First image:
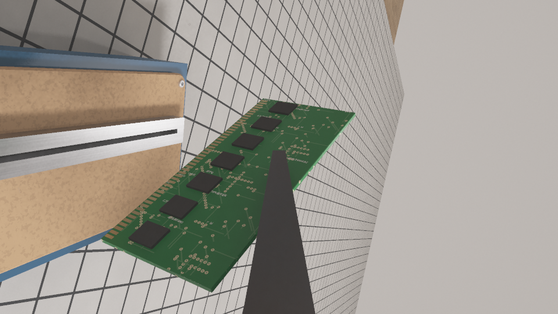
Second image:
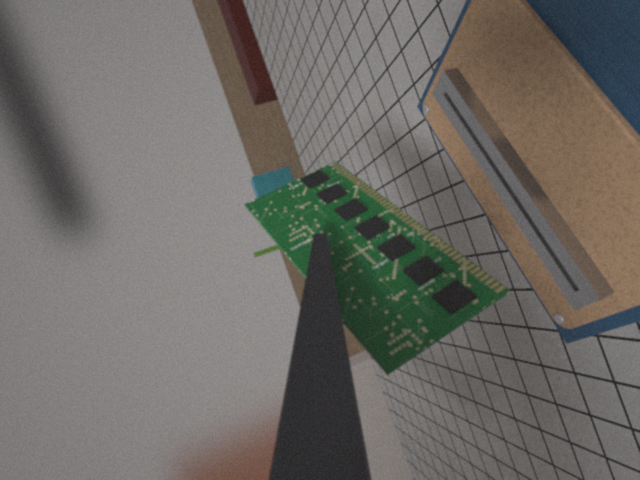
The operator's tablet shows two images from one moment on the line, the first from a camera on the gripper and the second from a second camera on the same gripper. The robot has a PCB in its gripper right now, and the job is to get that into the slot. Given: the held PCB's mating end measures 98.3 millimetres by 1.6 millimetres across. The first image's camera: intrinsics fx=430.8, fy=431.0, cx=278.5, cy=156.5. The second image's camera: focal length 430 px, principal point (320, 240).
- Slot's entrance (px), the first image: (108, 142)
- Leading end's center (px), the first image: (197, 156)
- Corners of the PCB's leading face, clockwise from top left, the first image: (106, 233), (259, 100), (260, 103), (108, 236)
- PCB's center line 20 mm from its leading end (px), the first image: (236, 167)
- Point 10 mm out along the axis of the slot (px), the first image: (126, 146)
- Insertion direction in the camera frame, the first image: [-0.91, -0.19, 0.36]
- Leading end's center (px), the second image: (405, 213)
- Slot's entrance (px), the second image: (504, 181)
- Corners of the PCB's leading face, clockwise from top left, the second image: (339, 163), (503, 284), (502, 287), (339, 166)
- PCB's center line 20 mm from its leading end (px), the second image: (363, 236)
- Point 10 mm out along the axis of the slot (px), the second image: (484, 188)
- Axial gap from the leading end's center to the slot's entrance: 44.9 mm
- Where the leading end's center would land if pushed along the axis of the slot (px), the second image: (499, 181)
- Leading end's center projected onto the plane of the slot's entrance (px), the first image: (111, 137)
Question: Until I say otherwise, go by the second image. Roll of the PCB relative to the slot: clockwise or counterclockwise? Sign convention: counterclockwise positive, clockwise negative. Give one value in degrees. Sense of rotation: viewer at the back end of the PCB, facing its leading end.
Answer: +27
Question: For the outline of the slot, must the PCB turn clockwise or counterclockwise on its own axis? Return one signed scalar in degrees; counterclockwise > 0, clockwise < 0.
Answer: -27
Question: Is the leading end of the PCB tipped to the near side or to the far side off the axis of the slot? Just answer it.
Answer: Far side
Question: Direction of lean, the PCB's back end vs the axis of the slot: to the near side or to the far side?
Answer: Near side
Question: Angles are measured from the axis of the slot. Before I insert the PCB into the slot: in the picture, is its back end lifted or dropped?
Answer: Dropped
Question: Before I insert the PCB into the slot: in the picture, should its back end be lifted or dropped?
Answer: Lifted
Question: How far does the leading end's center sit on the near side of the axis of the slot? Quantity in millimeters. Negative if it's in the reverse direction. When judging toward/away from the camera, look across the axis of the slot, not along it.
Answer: -2.5
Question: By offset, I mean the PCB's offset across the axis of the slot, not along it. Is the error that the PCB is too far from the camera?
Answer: Yes
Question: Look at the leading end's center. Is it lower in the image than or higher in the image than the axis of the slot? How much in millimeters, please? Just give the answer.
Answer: 1.0 mm higher
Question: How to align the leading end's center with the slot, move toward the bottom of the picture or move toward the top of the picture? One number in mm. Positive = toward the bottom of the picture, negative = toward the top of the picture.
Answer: +1.0
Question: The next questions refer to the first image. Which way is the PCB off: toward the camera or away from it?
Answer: Away from the camera, 1.1 mm.
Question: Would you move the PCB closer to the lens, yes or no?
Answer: Yes
